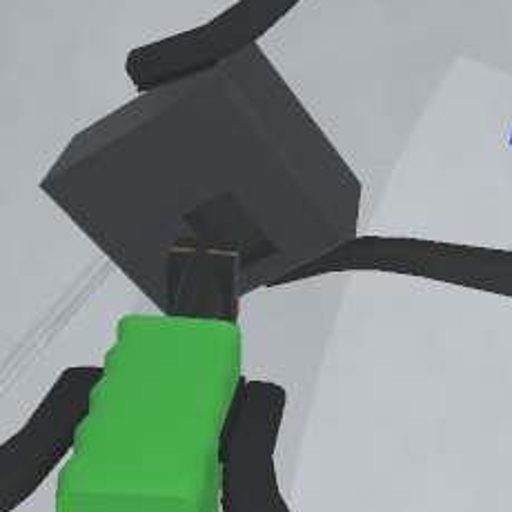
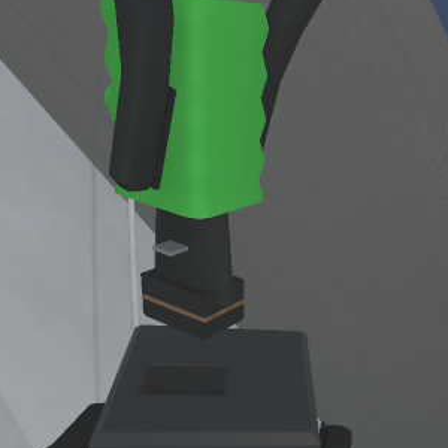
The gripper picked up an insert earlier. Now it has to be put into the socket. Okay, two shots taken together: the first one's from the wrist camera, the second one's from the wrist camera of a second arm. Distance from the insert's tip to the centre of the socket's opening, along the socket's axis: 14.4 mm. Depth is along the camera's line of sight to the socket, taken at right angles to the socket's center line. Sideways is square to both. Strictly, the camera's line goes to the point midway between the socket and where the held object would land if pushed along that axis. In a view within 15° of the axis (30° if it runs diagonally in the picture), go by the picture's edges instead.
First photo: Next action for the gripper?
Roll the insert 38.0 degrees anticlockwise, as seen from its rear end. Shift the insert 1.4 mm to the right and 1.0 mm away from the viewer. Then guide it straight in.
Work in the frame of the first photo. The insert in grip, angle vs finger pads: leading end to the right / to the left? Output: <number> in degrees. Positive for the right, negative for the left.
-1.9
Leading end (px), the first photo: (209, 272)
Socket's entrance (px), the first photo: (229, 234)
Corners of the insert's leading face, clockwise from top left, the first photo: (178, 235), (238, 240), (238, 306), (180, 302)
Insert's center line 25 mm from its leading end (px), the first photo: (182, 365)
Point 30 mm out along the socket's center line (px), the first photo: (197, 333)
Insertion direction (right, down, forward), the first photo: [-0.01, -0.54, 0.84]
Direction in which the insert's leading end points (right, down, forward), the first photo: [-0.04, -0.55, 0.83]
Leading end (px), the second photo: (194, 318)
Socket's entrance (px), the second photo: (185, 378)
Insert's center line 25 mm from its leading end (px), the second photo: (191, 198)
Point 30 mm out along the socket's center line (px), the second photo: (185, 245)
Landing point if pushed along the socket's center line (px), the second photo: (193, 378)
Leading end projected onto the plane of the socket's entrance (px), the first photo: (224, 228)
